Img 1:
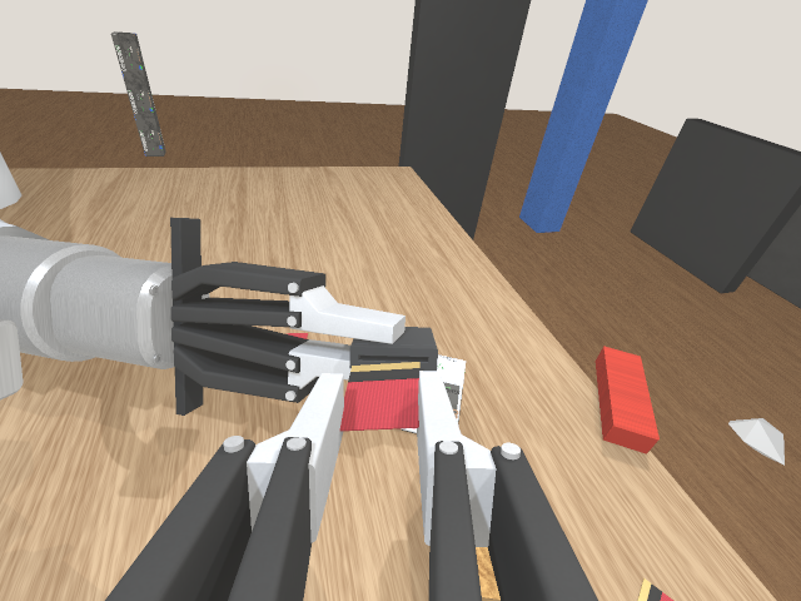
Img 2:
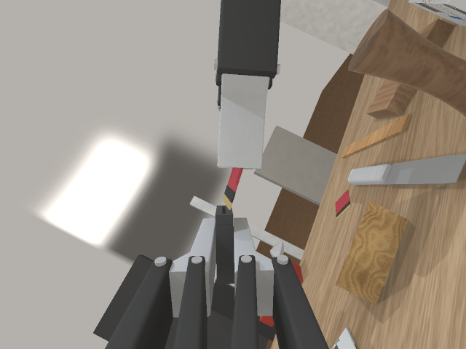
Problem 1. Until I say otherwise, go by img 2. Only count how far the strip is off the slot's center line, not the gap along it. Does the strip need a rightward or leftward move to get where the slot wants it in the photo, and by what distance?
Leftward, 1.2 mm
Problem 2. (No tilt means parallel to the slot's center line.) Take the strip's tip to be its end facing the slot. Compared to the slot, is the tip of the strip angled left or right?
Left.
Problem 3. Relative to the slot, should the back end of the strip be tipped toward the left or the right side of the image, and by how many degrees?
Toward the left side, 19 degrees
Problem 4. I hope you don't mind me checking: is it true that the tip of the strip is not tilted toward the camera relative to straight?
Yes
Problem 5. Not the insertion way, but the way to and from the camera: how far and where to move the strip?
3.1 mm farther from the camera
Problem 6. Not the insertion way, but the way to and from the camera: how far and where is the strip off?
3.1 mm too close to the camera
